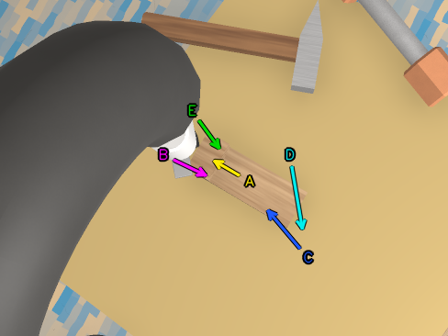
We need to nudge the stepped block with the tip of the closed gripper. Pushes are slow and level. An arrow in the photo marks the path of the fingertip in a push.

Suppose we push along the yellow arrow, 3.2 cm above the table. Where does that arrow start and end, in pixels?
From (238, 175) to (214, 161)

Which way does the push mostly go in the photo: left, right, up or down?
left

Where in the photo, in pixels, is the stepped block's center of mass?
(238, 175)

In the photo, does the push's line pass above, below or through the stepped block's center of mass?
Through it

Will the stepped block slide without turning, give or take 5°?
Yes.
